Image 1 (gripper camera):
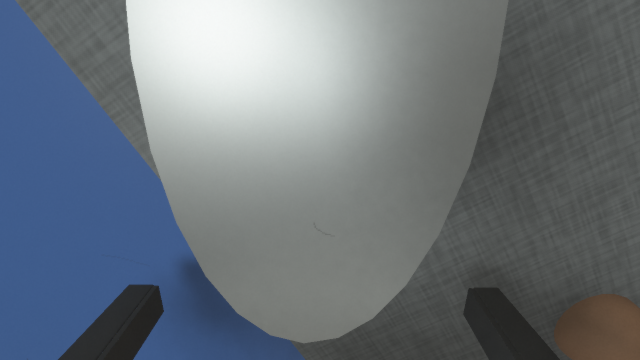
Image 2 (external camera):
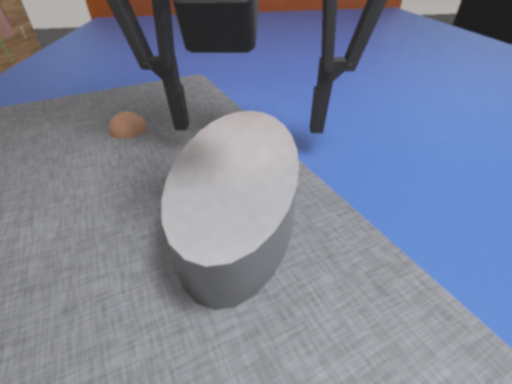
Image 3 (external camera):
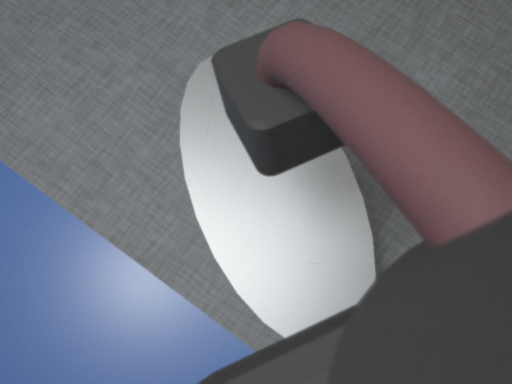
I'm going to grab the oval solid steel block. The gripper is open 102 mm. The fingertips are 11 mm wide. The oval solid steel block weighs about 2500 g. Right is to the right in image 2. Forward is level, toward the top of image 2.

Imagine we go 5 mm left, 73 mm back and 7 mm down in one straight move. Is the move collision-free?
Yes.
